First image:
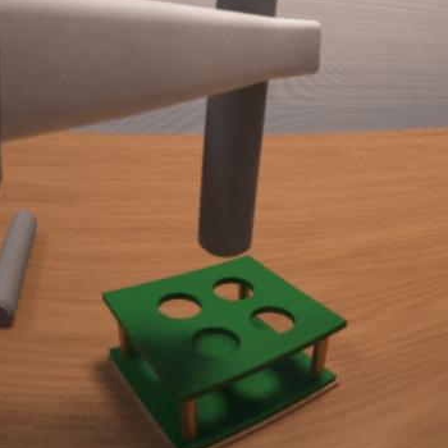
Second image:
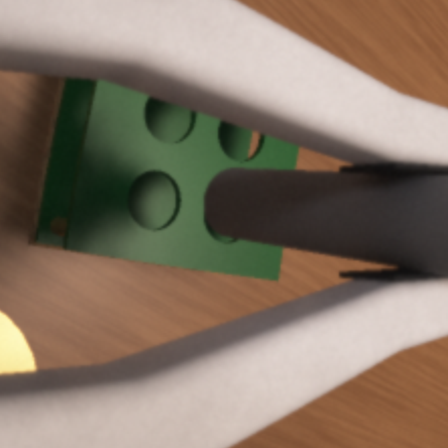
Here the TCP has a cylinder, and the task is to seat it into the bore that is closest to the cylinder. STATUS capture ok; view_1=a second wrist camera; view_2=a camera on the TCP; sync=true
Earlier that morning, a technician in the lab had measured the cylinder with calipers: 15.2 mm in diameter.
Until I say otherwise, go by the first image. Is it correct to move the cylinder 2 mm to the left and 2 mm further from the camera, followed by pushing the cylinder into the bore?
No. That move goes the wrong way. Move the cylinder 2 mm to the left and 2 mm nearer to the camera. Then guide it straight in.
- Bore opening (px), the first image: [215, 341]
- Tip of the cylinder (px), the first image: [224, 247]
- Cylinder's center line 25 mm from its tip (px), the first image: [230, 167]
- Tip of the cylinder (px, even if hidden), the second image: [229, 202]
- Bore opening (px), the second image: [154, 200]
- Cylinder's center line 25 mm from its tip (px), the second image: [293, 209]
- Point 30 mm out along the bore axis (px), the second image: [209, 201]
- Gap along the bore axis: 35 mm
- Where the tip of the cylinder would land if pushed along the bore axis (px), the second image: [162, 200]
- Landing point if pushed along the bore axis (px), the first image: [221, 338]
